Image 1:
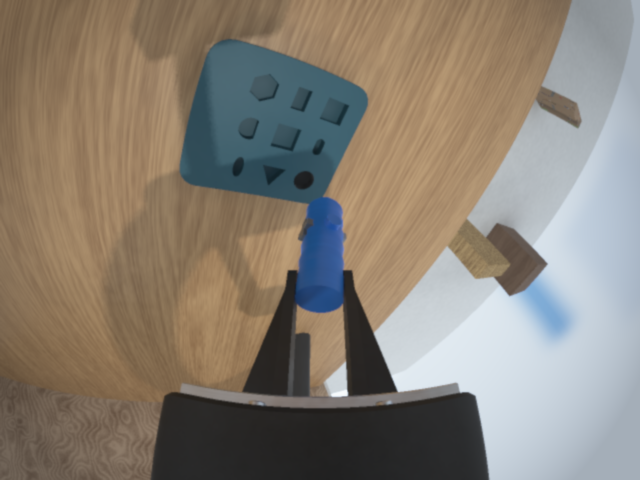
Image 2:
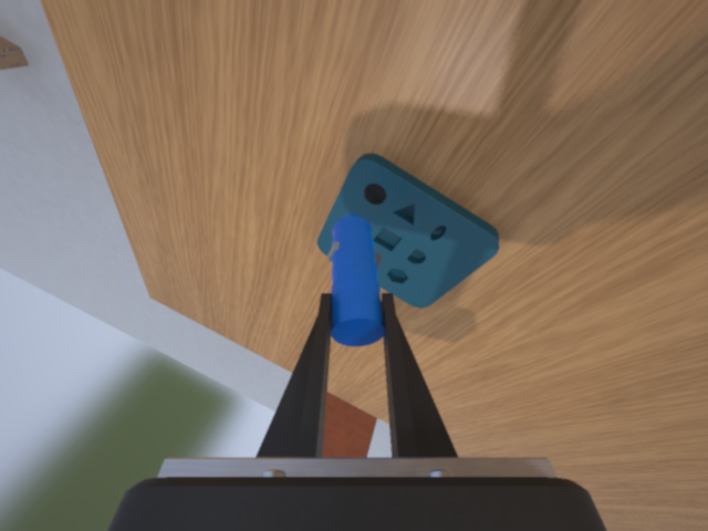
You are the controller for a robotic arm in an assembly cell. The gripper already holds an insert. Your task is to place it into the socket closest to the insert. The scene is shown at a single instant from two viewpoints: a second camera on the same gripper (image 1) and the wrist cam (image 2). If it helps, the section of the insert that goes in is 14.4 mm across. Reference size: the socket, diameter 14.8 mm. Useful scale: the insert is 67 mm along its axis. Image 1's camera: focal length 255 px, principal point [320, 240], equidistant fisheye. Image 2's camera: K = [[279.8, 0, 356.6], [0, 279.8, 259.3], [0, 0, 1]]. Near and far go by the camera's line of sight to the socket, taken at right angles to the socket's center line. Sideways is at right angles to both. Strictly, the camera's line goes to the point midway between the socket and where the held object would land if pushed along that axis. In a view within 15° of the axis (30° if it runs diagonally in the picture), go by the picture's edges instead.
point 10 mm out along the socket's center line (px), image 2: [370, 202]
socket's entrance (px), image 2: [374, 194]
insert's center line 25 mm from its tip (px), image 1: [323, 233]
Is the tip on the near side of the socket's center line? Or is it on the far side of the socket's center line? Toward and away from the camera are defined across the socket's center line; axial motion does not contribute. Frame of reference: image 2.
far side
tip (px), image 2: [351, 224]
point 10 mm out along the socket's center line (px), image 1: [308, 187]
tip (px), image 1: [324, 206]
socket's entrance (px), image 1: [303, 180]
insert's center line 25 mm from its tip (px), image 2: [353, 256]
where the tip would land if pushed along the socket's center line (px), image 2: [370, 193]
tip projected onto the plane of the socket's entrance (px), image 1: [308, 179]
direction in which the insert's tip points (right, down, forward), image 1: [0.05, -0.67, 0.74]
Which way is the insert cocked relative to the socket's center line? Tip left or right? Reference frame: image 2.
left
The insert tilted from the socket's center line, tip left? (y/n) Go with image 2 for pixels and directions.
yes
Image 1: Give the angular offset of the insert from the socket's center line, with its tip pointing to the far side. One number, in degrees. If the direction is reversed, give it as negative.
11
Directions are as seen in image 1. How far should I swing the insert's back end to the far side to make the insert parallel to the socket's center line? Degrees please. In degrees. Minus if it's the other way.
11
